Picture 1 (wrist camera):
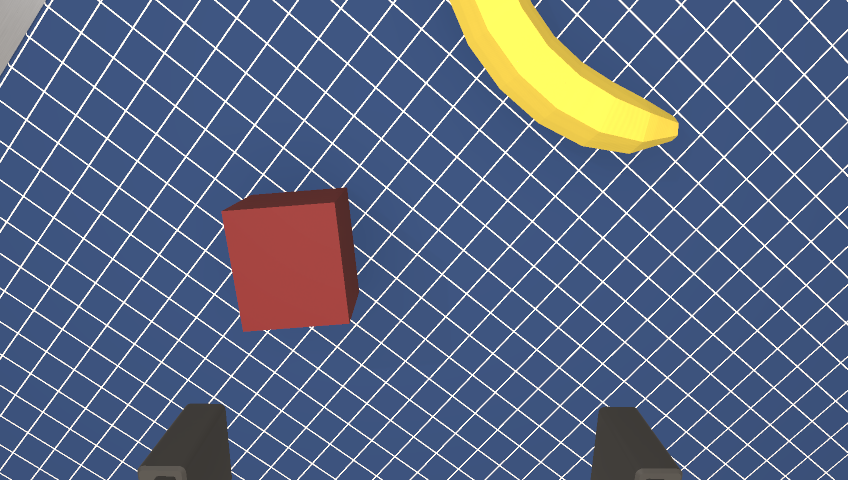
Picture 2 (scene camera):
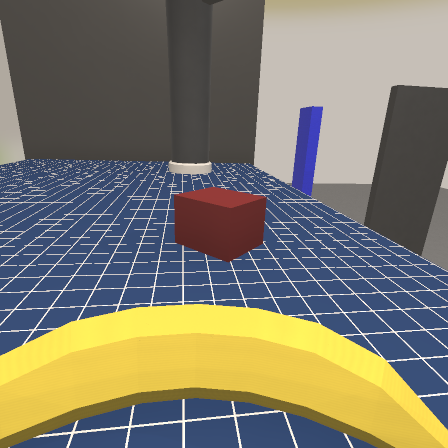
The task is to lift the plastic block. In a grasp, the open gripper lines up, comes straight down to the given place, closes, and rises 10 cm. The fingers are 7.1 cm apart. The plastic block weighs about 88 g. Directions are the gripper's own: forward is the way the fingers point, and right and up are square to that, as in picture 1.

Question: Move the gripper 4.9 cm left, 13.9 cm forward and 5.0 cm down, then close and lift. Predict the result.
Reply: The fingers miss it, and close on air.

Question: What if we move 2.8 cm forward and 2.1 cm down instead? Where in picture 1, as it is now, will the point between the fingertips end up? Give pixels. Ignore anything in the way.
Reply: (412, 443)

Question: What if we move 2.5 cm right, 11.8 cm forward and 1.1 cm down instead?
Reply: (474, 288)
